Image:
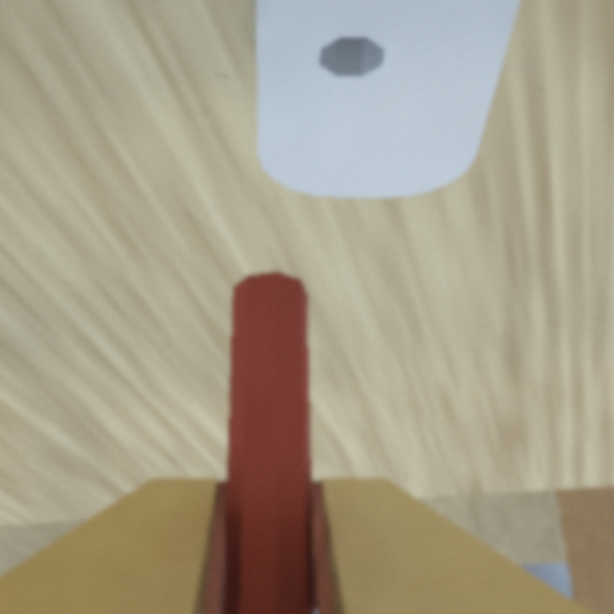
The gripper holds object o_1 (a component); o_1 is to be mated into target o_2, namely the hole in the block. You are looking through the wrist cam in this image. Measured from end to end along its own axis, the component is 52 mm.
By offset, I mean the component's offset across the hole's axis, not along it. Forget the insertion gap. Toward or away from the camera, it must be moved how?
Toward the camera

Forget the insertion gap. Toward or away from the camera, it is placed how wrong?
Too far away from the camera

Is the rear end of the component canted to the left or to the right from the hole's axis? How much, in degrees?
0 degrees

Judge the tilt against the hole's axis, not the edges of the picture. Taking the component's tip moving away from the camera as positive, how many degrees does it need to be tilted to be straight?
-5°

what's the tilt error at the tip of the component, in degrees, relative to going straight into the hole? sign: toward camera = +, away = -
-5°
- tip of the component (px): (270, 290)
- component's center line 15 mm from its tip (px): (269, 454)
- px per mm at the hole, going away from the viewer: 5.7
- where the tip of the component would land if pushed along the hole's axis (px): (271, 64)
